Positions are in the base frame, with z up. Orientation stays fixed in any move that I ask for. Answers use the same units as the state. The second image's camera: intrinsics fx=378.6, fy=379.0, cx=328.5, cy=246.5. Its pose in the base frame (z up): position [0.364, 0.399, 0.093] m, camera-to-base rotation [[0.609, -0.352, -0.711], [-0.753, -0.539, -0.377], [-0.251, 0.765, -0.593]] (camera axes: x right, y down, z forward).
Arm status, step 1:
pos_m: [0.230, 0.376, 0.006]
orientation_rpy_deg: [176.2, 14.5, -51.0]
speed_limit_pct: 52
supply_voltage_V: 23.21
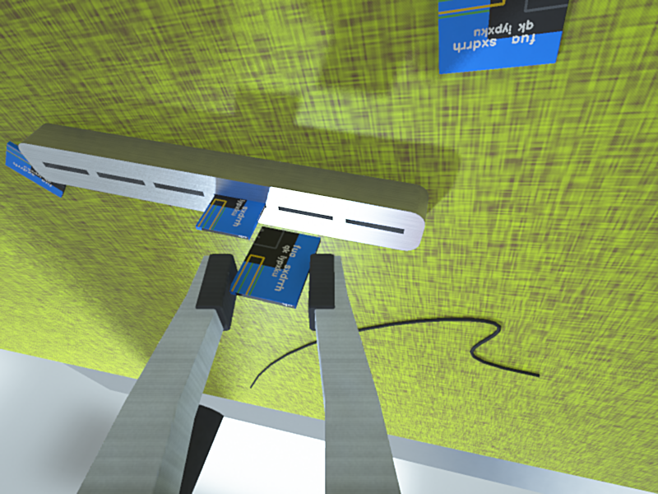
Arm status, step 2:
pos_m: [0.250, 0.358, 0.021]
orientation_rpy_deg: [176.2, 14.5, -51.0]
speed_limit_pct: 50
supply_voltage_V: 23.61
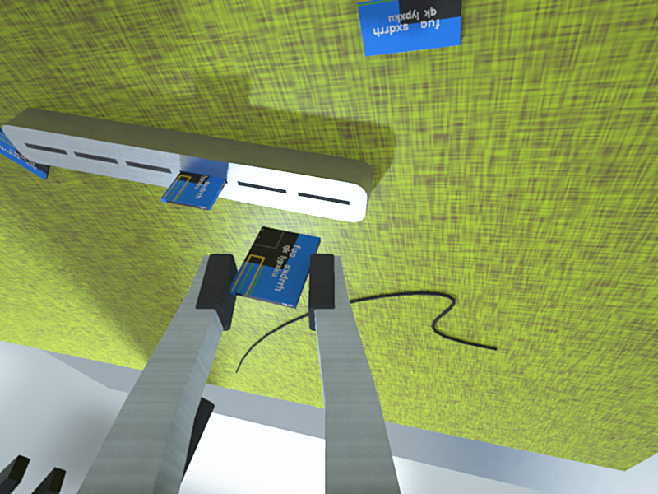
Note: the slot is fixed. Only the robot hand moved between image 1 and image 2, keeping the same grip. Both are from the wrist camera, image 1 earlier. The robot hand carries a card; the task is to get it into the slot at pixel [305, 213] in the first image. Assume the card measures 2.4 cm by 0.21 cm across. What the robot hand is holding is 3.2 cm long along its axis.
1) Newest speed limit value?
50%

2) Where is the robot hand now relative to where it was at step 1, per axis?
[0.020, -0.018, 0.015]
